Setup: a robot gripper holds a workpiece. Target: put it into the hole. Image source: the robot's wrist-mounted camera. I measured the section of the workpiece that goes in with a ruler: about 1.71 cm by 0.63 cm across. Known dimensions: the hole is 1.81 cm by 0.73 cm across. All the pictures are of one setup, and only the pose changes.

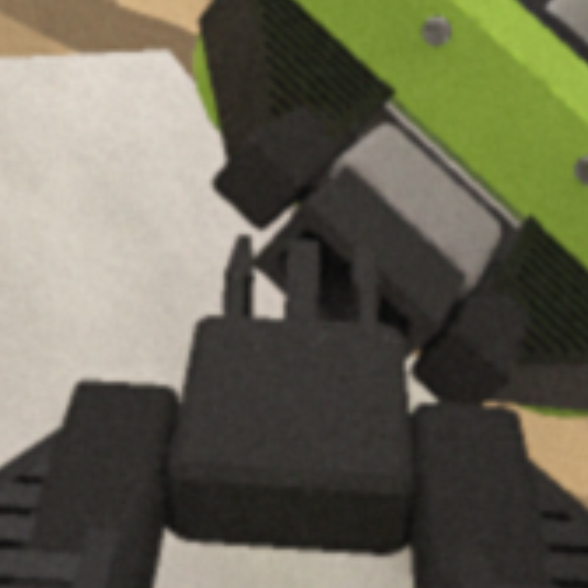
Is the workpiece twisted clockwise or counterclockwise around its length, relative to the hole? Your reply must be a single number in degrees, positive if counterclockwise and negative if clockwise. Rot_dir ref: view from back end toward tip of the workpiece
35

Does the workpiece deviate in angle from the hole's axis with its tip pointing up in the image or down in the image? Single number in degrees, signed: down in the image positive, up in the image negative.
-13

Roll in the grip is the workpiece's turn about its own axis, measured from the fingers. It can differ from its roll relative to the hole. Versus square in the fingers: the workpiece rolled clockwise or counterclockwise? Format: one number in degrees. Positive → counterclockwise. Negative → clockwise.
0

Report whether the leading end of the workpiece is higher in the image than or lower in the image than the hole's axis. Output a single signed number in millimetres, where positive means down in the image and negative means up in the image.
-7

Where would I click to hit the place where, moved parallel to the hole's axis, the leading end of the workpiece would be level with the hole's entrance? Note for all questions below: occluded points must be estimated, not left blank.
(323, 240)

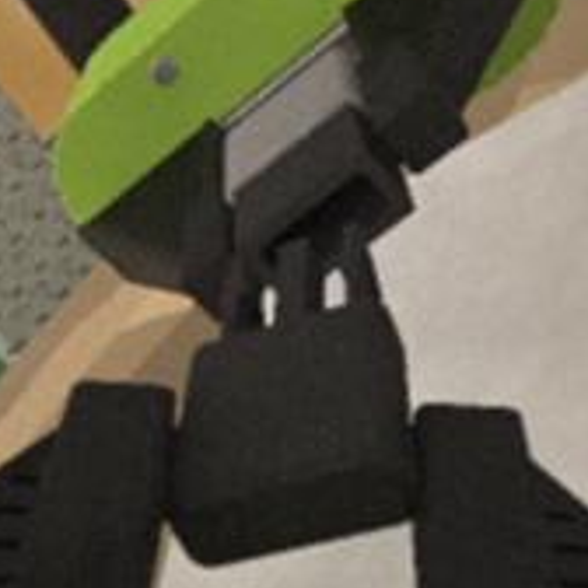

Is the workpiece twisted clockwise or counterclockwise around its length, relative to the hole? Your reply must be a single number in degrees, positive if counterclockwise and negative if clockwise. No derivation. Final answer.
-19

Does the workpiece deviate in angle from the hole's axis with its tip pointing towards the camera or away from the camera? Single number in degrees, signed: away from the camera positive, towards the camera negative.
-4

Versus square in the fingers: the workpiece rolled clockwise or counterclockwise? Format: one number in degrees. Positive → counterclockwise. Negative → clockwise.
23

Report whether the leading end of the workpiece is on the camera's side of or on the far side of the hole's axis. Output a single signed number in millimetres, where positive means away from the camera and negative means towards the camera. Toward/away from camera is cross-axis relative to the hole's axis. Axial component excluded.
-5

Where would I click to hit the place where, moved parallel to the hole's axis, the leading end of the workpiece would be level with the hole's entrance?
(296, 198)

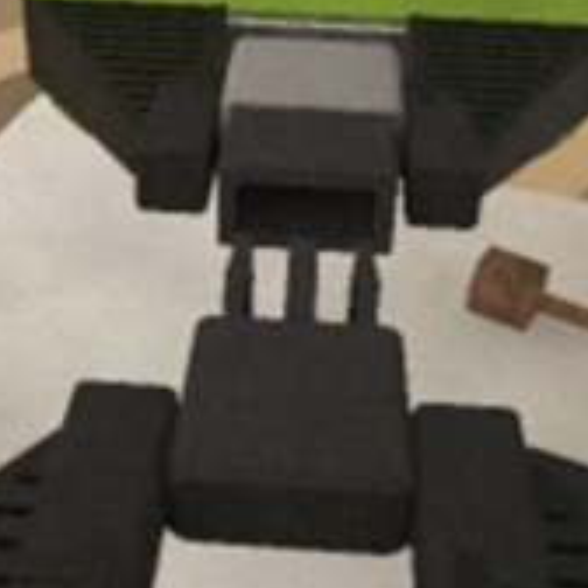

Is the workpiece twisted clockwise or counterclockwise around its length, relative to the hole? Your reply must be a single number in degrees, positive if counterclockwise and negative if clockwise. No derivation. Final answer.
0

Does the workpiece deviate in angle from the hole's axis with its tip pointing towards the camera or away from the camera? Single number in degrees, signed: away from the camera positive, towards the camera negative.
0

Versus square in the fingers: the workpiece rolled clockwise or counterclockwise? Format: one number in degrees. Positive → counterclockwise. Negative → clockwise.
0

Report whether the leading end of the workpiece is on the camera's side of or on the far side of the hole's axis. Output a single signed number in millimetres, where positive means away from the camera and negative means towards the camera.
0

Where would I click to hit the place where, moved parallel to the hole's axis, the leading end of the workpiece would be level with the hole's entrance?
(306, 211)

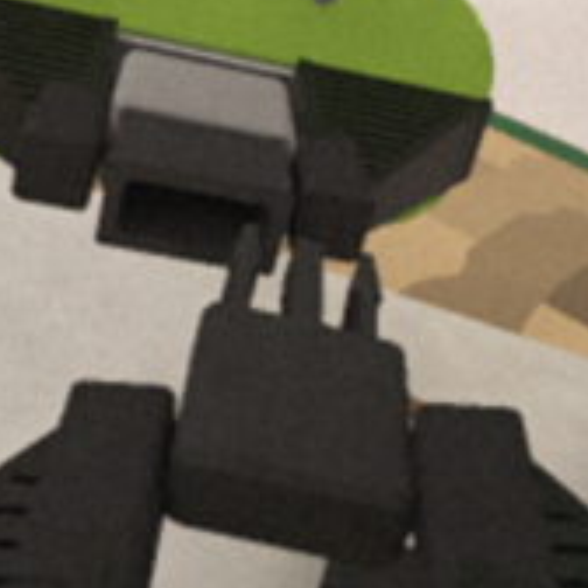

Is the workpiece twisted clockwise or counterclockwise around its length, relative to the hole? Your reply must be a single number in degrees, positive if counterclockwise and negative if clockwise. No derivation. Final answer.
-1

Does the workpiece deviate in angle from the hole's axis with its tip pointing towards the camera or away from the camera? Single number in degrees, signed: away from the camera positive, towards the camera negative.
-5

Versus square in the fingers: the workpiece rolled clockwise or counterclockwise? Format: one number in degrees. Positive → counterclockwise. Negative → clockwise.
-12

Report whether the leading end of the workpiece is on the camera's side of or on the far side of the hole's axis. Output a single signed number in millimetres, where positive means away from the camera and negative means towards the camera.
3

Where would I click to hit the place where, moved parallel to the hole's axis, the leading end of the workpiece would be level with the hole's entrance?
(298, 233)

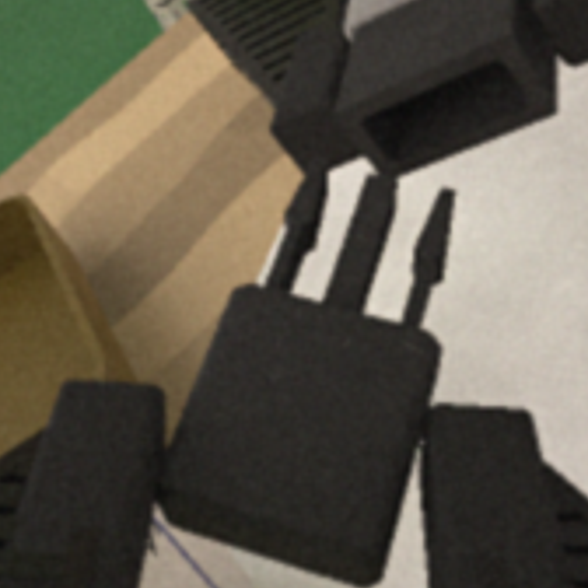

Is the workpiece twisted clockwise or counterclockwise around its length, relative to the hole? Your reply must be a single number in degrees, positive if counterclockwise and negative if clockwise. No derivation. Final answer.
-36

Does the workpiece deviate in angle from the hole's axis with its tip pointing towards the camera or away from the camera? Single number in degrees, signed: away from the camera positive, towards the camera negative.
-13

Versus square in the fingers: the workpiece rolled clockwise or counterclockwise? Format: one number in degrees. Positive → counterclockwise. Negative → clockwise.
3

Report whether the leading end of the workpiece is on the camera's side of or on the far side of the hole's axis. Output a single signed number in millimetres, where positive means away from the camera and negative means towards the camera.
3

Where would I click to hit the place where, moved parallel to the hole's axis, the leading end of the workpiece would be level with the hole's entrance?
(393, 131)

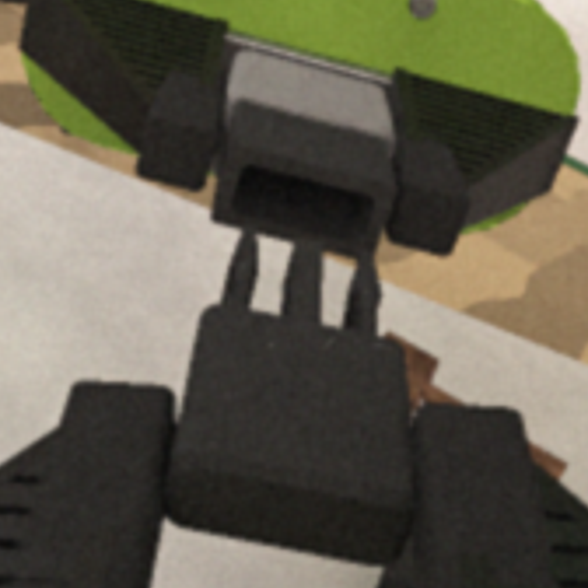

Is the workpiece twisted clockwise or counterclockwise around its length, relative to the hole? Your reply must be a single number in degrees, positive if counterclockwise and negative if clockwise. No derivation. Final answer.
3

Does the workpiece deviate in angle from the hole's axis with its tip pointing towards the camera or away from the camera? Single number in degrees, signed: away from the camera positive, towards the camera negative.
-6

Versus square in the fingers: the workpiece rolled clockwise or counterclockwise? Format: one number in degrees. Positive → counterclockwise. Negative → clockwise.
-10

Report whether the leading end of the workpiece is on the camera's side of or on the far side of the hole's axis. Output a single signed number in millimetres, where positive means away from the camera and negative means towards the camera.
0

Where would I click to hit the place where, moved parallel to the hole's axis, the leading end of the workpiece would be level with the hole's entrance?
(302, 204)

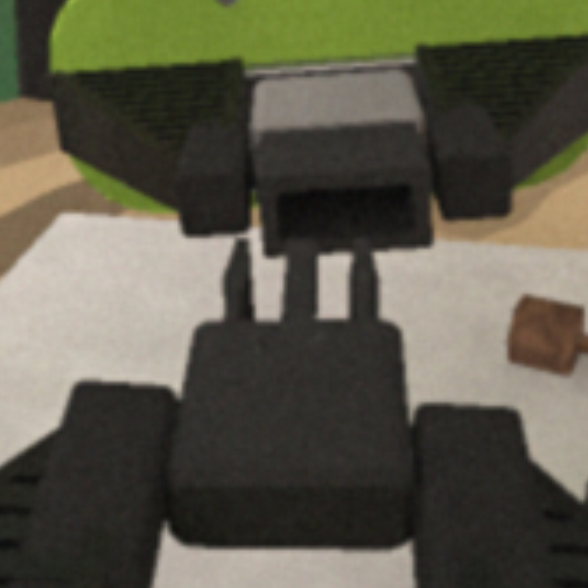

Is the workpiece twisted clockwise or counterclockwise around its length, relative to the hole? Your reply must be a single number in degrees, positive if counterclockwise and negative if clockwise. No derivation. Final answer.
-2

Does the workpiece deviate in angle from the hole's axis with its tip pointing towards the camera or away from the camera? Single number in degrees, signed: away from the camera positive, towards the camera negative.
-7

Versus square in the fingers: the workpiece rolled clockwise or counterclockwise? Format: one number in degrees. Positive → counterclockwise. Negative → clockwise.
5

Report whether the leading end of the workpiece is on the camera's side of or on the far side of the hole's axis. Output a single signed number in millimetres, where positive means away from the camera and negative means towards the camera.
-1

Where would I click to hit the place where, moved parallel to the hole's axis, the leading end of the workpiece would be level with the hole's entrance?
(301, 207)

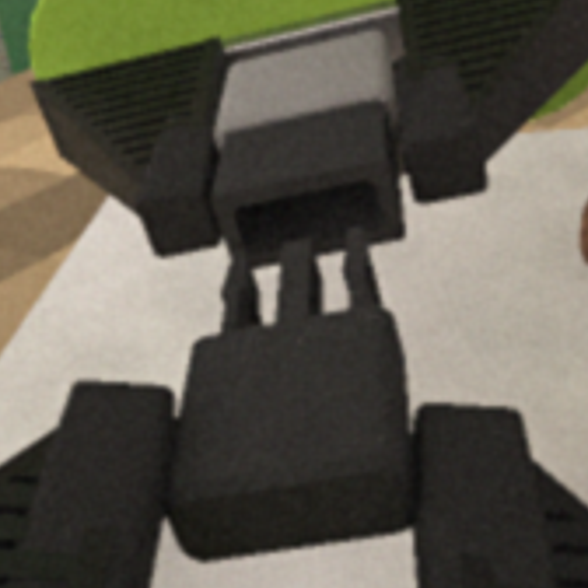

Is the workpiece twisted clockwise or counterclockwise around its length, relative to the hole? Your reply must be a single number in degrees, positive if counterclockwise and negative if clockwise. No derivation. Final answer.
0

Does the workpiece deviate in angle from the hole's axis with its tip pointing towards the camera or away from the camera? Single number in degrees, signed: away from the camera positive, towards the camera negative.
0

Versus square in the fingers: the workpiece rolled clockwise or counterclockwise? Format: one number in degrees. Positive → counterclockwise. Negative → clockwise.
17

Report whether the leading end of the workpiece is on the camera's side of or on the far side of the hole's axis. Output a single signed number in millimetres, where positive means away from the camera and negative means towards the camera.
0

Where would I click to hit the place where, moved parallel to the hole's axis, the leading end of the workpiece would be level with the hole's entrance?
(305, 216)
